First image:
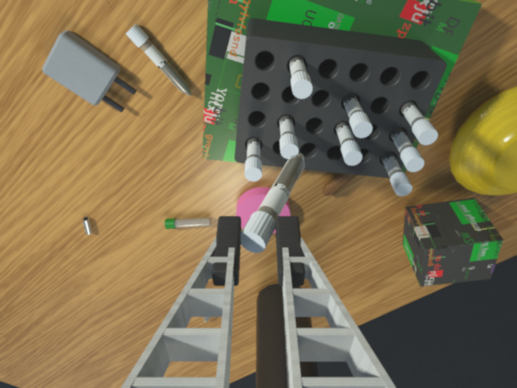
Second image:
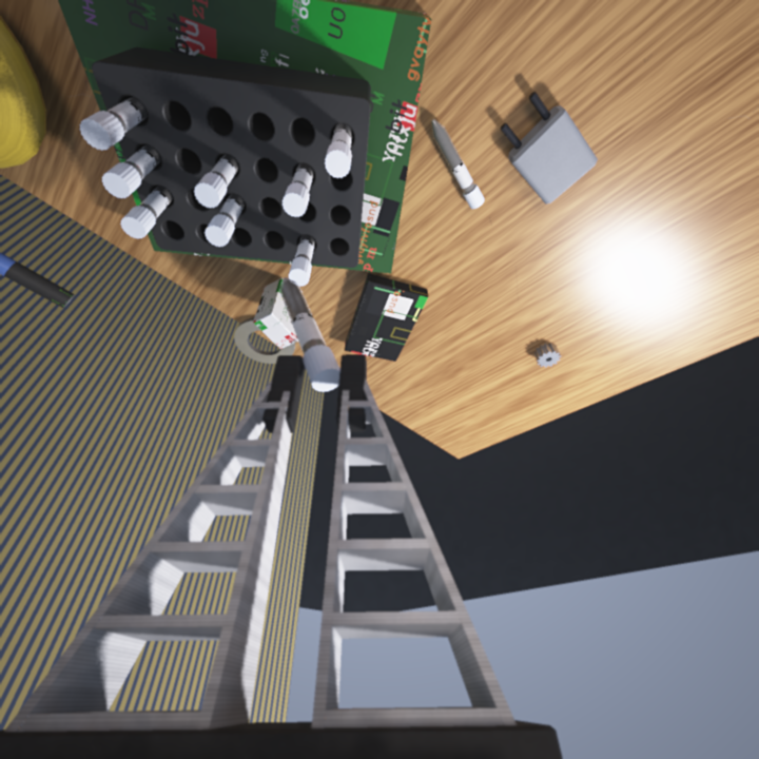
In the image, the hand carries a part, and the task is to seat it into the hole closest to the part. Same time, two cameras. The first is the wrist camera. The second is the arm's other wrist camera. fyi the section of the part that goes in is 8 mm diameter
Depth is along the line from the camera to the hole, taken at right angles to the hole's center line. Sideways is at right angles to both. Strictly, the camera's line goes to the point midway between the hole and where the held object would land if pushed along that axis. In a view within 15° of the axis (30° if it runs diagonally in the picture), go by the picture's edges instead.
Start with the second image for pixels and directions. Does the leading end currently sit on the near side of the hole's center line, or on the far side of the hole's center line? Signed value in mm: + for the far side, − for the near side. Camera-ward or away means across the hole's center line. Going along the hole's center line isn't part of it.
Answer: -1
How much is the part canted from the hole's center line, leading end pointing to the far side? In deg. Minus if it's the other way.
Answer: +9
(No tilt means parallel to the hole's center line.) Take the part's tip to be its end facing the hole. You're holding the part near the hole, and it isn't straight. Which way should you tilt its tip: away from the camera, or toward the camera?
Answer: toward
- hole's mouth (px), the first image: x=291, y=95
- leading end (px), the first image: x=301, y=155
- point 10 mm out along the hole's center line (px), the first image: x=292, y=102
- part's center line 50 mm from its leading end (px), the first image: x=261, y=224
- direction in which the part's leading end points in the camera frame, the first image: [0.37, -0.58, 0.72]
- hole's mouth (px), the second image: x=305, y=212
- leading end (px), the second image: x=285, y=279
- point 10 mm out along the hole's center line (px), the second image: x=303, y=221
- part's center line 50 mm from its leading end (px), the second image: x=319, y=360
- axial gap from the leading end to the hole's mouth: 63 mm
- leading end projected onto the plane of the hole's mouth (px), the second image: x=304, y=210
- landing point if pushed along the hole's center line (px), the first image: x=291, y=97
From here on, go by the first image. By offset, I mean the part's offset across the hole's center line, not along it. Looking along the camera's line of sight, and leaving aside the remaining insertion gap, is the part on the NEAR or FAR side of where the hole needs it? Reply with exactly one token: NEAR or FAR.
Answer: FAR
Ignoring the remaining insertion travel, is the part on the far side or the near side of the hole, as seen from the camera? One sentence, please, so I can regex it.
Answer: It is on the far side.
